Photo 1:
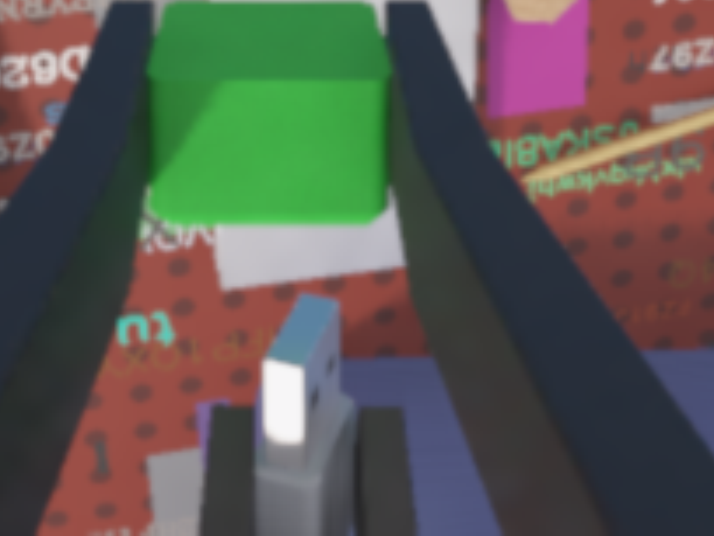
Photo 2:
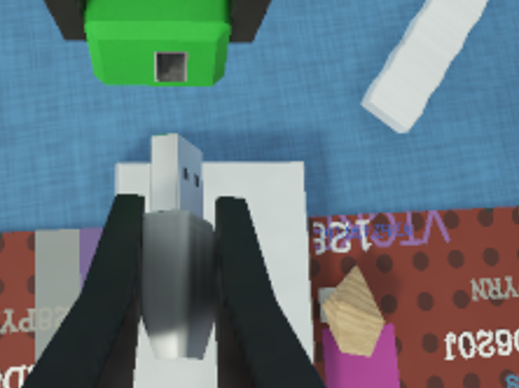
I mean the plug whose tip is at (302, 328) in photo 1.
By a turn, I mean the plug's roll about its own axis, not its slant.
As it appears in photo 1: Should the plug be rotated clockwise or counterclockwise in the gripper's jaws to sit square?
Counterclockwise
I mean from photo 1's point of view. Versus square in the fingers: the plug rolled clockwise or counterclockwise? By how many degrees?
21 degrees clockwise
